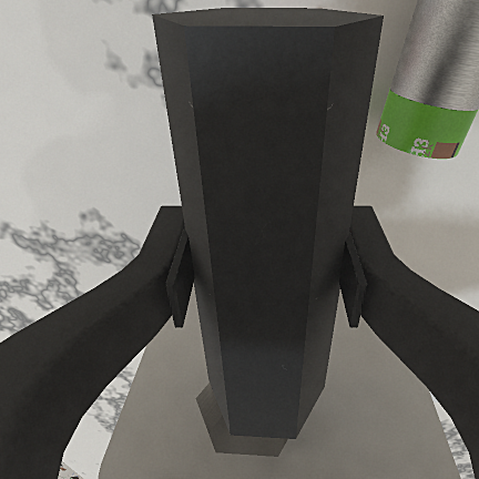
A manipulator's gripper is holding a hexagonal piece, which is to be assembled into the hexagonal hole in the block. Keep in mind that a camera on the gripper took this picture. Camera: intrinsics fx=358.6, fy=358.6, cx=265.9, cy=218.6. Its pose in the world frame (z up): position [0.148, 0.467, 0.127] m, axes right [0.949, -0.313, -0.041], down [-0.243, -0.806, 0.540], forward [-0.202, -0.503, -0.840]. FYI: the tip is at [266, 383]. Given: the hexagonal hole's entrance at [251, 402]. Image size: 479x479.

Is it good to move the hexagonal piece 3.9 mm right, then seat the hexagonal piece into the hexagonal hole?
Not yet. That move goes the wrong way. Tilt the hexagonal piece's rear end 2.4° right, pivoting on its tip. Move the hexagonal piece 3.9 mm left. Then slide it straight in.
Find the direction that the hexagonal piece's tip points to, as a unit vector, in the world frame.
[-0.31, -0.95, -0.02]
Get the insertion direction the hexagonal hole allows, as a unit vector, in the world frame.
[-0.35, -0.94, 0.00]
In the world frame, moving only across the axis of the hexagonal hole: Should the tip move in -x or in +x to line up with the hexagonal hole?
-x
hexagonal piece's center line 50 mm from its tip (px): [266, 235]
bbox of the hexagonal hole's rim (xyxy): [197, 359, 303, 456]
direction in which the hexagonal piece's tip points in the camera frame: [0.00, 0.83, 0.56]
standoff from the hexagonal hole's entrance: 9.3 mm
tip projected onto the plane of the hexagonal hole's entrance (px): [264, 403]
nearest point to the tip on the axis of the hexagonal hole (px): [251, 382]
